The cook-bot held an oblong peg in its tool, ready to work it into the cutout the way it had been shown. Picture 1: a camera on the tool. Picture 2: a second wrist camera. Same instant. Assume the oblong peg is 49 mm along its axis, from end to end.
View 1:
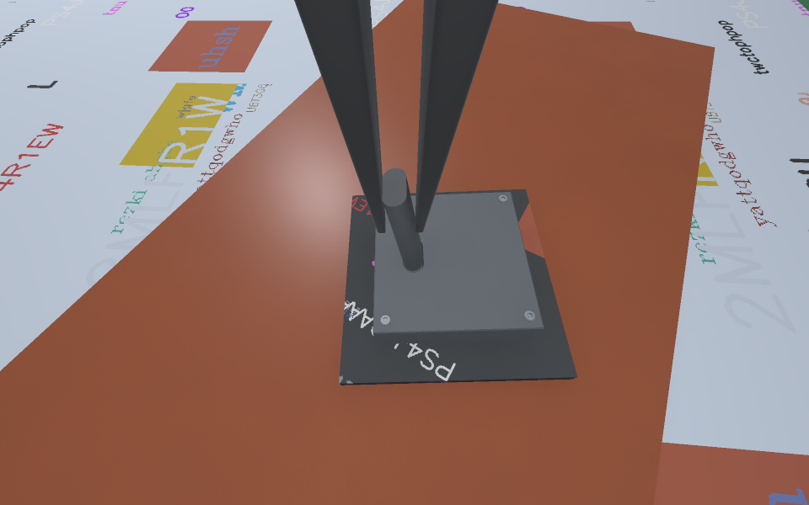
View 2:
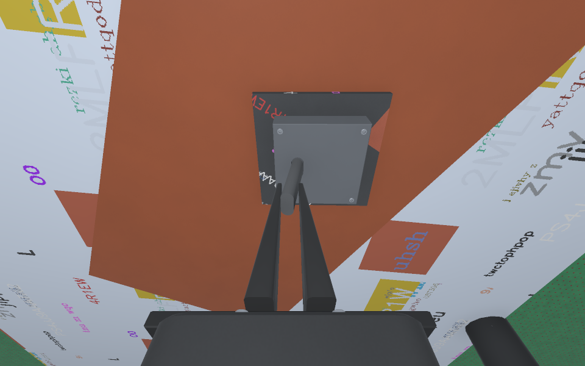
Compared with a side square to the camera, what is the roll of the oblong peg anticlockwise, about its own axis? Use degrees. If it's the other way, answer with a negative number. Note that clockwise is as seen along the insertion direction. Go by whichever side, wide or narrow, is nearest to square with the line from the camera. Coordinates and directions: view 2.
13
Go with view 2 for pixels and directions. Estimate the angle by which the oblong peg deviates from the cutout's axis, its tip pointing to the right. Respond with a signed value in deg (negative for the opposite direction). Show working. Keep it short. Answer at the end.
Tip at [297, 168]
30 mm back along its center line: [291, 188]
If it were straight, that would be at [297, 189]
The difference has a component of 5.6 px to the left
At about 1.39 px/mm, that's 5.6 / 1.39 = 4.0 mm
Its tail end leans asin(4.0 / 30) = 8° that way, so its tip points to the right
=> 8
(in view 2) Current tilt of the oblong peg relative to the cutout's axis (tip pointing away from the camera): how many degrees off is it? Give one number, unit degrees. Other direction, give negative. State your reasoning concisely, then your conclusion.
If it were straight, the oblong peg would be seen about 31° from end-on
It's seen about 30° from end-on
Its tail end leans 31 - 30 = 1° nearer to the camera, so its tip points further from the camera
=> 1
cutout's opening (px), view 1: [413, 254]
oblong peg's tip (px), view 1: [412, 254]
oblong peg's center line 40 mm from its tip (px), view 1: [398, 201]
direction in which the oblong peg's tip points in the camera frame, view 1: [0.17, 0.51, 0.84]
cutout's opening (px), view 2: [297, 167]
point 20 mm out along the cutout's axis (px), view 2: [297, 181]
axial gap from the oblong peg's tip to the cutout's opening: 0.8 mm
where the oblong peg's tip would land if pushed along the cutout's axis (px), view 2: [297, 168]
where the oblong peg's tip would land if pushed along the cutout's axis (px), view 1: [412, 255]
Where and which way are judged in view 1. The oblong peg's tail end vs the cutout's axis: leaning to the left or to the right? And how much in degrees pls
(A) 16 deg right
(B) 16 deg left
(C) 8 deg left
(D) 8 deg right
C
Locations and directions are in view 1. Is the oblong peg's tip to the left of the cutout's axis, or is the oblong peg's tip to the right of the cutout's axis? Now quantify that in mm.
left, 0.1 mm
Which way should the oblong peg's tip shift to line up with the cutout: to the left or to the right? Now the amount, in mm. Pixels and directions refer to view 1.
right, 0.1 mm
